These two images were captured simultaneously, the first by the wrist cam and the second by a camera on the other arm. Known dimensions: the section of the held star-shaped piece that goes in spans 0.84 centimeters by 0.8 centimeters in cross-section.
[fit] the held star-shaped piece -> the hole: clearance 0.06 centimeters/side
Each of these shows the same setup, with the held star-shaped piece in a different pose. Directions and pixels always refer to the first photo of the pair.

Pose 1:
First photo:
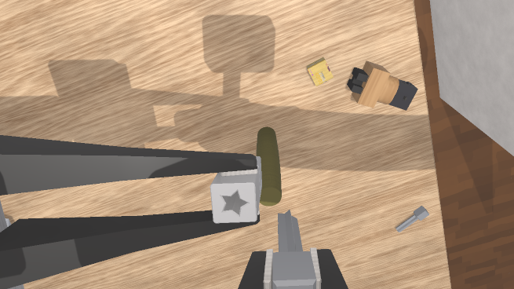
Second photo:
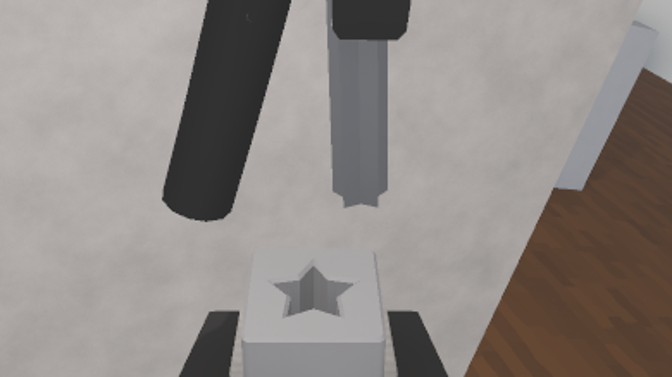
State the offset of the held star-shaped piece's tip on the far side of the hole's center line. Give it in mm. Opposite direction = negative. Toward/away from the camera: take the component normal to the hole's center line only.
3.4

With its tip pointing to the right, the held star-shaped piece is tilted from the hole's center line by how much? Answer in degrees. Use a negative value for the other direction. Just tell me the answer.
-1

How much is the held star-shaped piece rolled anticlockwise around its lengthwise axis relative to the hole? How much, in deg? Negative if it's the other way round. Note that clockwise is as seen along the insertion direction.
-2

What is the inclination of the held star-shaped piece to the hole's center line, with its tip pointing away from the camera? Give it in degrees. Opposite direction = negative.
3
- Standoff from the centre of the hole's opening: 0.7 mm

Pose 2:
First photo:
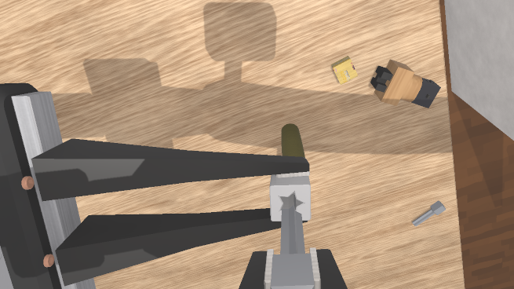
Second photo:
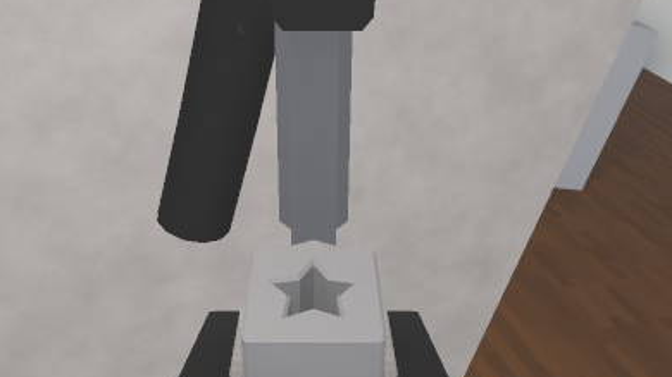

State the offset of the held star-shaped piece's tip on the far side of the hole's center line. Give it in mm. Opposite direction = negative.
0.0

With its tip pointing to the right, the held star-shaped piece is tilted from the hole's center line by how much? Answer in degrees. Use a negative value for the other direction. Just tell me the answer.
0

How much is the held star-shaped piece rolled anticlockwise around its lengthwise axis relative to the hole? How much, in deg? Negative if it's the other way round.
0

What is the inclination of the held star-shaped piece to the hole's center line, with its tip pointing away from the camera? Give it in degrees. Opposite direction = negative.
0
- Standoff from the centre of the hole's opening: 9.4 mm

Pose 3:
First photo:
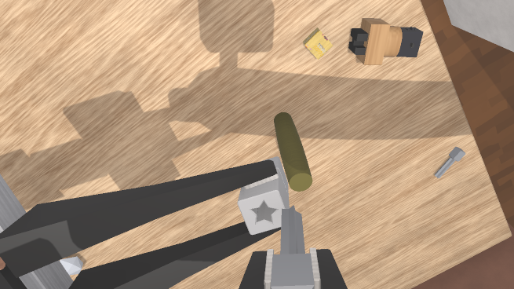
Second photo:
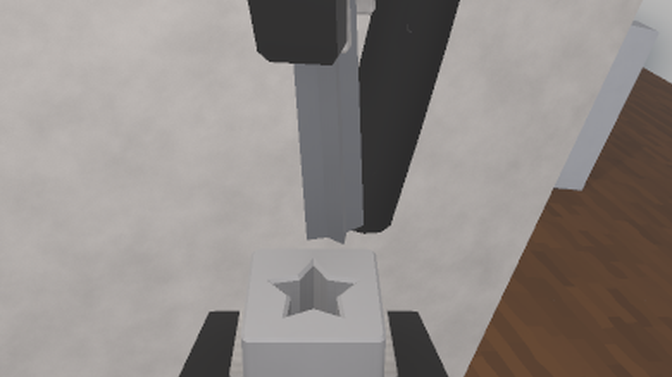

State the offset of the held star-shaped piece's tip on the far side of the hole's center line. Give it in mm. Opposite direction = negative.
-1.0

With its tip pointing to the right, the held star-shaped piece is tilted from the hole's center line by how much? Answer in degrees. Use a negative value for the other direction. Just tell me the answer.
1

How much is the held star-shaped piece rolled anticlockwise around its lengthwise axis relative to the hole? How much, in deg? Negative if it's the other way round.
-16

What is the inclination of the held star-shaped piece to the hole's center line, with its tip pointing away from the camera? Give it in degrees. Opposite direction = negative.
3
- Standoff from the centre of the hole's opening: 2.1 mm

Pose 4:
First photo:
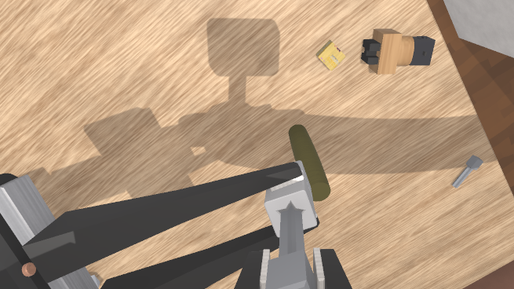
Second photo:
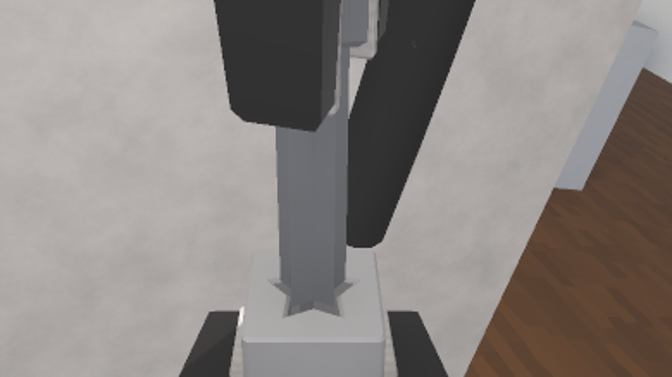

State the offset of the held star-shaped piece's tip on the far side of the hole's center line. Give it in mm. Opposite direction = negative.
-0.1

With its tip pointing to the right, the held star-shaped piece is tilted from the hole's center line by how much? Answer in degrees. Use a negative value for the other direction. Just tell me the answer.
0

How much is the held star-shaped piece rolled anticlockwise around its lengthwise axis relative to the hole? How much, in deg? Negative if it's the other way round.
0

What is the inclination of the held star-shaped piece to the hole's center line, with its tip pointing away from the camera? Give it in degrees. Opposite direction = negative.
0
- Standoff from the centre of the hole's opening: 0.2 mm

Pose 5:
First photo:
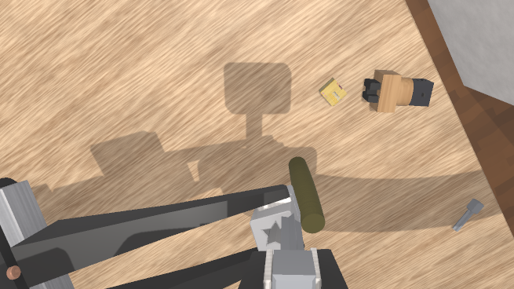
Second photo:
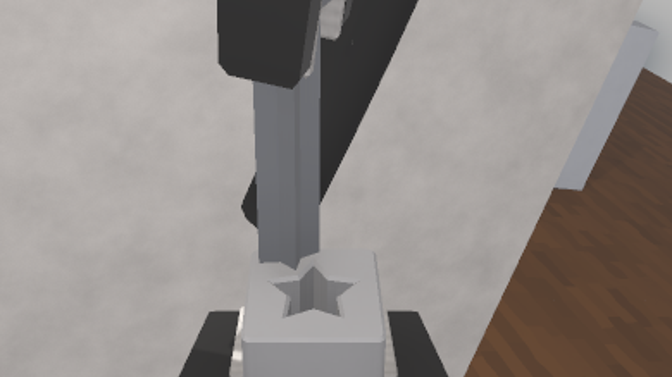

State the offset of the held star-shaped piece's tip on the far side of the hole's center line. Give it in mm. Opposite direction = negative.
-6.1

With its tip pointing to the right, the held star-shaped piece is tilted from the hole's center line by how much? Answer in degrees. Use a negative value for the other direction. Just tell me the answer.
-2

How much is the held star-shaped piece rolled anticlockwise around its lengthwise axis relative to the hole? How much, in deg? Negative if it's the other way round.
-18

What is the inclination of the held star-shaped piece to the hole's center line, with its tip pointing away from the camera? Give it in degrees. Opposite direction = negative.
1
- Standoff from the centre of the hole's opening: 0.3 mm

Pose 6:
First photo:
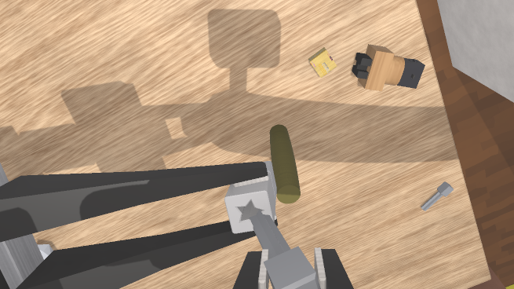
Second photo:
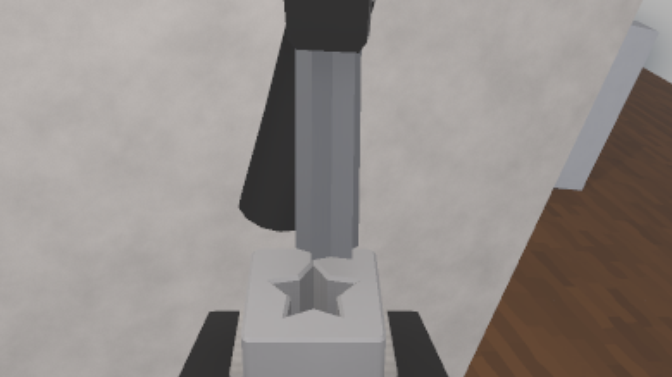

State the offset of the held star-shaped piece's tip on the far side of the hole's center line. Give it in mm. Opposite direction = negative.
0.3

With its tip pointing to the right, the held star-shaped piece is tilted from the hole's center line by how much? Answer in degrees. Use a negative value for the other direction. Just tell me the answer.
-17

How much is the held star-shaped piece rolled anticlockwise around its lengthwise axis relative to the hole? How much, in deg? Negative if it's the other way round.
6

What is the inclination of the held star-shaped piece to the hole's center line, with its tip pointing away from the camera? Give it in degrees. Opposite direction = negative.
6
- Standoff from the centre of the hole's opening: 3.1 mm
